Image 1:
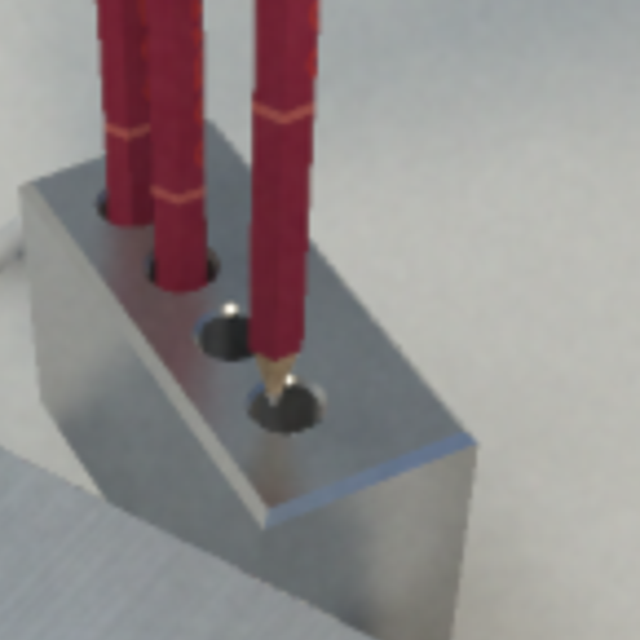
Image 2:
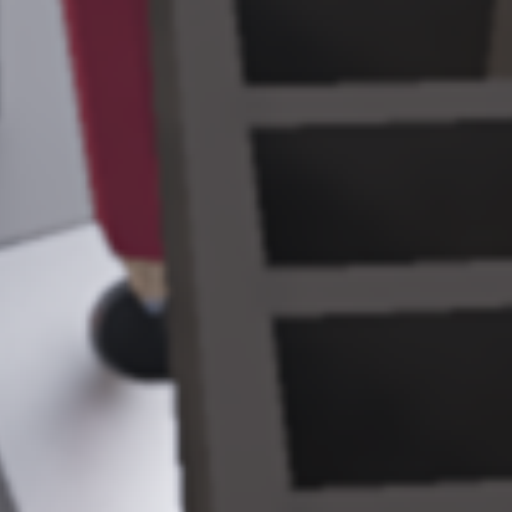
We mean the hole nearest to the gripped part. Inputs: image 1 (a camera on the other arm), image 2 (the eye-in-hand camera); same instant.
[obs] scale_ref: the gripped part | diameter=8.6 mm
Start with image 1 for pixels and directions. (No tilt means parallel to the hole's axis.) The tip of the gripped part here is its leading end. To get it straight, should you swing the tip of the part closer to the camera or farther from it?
closer

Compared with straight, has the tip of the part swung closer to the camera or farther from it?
farther
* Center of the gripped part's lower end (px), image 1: (273, 404)
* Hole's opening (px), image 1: (286, 404)
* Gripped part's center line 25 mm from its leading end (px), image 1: (277, 281)
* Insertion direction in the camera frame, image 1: [0.04, 0.56, 0.83]
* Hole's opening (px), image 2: (155, 327)
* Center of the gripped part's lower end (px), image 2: (155, 308)
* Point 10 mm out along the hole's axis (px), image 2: (159, 269)
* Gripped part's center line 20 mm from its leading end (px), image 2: (139, 184)
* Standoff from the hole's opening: 0.2 mm
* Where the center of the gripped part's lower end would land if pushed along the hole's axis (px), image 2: (155, 309)
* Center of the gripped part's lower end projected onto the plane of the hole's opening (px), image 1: (273, 405)
